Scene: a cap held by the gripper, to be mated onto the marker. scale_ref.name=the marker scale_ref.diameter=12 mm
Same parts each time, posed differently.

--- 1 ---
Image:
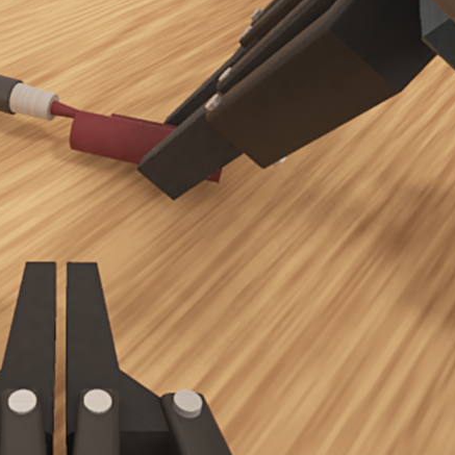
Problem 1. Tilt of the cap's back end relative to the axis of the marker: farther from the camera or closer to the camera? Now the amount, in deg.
farther, 4°
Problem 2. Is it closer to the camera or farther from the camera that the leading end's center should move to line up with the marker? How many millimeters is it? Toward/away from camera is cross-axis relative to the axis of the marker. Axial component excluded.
0 mm

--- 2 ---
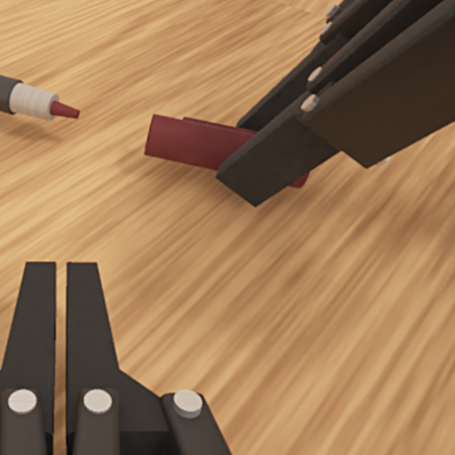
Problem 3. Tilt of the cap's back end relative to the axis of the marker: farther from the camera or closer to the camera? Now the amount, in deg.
farther, 14°
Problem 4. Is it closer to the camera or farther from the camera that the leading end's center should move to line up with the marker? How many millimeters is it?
0 mm

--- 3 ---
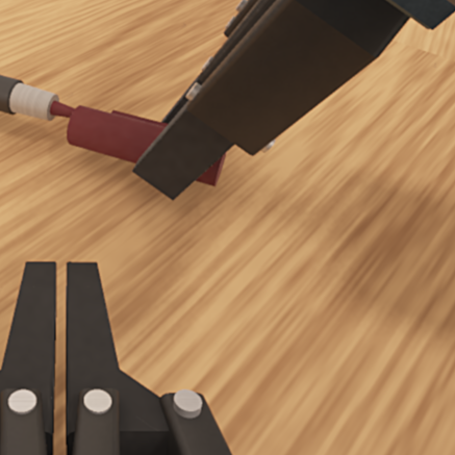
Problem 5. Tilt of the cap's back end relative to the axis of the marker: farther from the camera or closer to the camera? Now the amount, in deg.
0°
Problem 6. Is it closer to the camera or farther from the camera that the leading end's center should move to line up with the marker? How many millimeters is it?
farther, 2 mm
